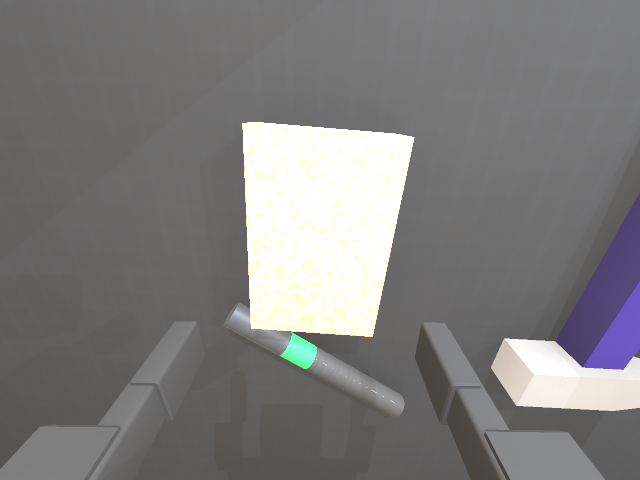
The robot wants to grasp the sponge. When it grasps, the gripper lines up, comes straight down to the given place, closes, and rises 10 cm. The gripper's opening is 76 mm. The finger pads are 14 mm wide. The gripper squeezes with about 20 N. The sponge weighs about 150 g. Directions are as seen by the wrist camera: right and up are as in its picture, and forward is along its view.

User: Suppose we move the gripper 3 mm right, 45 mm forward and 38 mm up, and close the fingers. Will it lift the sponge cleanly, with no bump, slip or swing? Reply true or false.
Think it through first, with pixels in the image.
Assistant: Open fingertips: [246, 235] and [391, 235]
Their height above the table: 10 mm
Way in: clear.
The fingers overlap it by 18 mm from their tips.
Width at the pads: 66 mm
Once gripped, the pads press on it about 5° from head-on.
Weight: about 150 g
Center of mass: [319, 236], 1 mm horizontally from the middle of where it's gripped
The pads can hold that.
Answer: true

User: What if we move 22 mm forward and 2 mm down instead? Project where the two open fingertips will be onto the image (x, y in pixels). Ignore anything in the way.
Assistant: [224, 324] and [398, 325]

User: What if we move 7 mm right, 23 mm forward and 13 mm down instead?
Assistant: [240, 349] and [413, 351]

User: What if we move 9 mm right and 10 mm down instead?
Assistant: [228, 369] and [444, 370]

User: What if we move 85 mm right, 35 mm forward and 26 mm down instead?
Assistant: [408, 365] and [566, 366]
